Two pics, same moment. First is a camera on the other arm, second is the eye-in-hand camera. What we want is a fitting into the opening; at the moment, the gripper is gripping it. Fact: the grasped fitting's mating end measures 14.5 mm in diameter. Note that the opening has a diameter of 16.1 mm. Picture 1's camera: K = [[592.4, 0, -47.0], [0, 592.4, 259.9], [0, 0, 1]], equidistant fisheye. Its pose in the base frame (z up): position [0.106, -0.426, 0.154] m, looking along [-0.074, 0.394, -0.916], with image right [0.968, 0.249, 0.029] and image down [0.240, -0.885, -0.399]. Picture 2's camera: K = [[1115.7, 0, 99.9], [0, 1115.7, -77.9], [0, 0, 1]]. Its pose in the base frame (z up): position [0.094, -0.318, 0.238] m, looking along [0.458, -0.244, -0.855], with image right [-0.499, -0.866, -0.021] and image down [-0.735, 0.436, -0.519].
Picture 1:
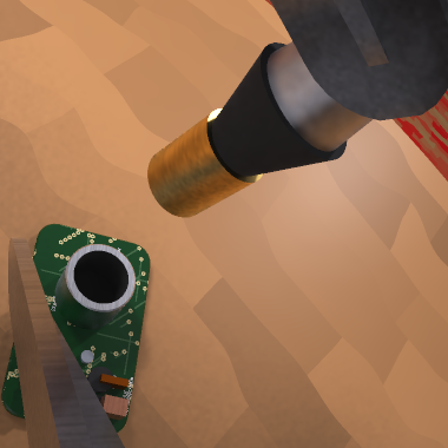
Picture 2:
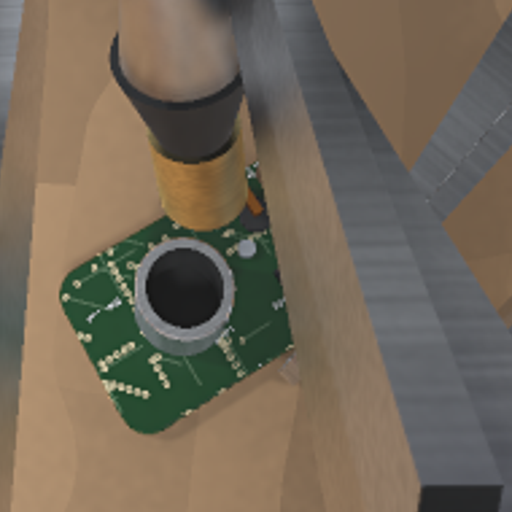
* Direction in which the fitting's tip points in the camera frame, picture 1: [-0.31, 0.28, 0.91]
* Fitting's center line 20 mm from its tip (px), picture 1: (242, 141)
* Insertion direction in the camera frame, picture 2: [0.02, 0.52, 0.85]
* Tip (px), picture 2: (203, 193)
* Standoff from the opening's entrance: 54 mm
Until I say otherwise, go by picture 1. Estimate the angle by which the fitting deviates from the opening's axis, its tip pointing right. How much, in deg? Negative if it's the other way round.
-17
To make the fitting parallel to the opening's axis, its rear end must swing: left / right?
Left
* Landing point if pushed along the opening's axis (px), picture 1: (105, 284)
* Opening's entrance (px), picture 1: (101, 276)
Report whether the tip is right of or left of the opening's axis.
Right
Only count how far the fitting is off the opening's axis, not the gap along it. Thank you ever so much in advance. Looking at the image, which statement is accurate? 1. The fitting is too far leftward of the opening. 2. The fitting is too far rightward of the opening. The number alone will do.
2
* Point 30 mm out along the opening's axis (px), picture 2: (192, 247)
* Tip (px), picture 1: (174, 184)
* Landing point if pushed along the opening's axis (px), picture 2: (188, 275)
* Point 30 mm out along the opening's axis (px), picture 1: (133, 228)
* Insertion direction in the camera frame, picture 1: [-0.03, 0.40, 0.92]
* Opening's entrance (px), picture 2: (184, 287)
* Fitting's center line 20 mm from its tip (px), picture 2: (192, 118)
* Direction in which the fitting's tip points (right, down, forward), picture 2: [0.15, 0.73, 0.67]
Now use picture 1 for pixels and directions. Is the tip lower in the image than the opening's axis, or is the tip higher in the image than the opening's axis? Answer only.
Lower
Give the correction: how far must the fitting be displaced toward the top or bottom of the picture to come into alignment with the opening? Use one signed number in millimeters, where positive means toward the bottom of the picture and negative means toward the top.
-2 mm
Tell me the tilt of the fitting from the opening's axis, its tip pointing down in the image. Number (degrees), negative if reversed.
-6
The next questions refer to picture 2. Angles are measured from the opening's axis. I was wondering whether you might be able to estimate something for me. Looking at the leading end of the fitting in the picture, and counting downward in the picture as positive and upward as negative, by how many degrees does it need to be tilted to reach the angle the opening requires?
-16°
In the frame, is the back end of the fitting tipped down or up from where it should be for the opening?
up
